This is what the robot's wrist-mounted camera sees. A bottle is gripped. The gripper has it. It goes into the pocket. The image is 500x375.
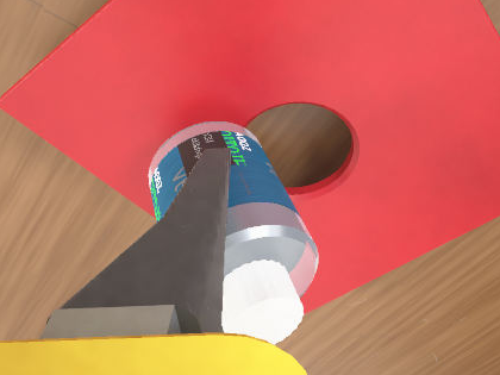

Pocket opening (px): [296, 155]
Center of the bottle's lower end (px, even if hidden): [207, 167]
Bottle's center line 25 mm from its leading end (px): [224, 214]
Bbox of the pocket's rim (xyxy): [237, 106, 354, 198]
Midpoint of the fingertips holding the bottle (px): [227, 211]
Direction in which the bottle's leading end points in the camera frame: [-0.36, -0.52, 0.78]
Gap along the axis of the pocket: 8.7 mm
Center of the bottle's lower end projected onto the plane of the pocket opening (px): [208, 151]
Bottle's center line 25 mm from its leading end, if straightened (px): [201, 218]
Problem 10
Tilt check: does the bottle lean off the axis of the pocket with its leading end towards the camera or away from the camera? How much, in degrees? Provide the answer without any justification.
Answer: 1° away
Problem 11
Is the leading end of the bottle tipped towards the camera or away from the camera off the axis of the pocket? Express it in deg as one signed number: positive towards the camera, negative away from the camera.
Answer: -1
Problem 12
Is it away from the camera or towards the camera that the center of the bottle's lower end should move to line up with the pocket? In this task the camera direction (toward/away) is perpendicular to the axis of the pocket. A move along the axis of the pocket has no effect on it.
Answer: Away
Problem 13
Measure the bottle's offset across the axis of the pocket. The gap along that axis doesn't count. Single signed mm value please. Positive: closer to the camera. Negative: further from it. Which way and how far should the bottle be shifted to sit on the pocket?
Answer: -2.7
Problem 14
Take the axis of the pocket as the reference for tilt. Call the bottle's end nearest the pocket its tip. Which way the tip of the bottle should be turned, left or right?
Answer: It should be turned to the right.
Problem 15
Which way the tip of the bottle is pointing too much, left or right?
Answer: It points too much to the left.
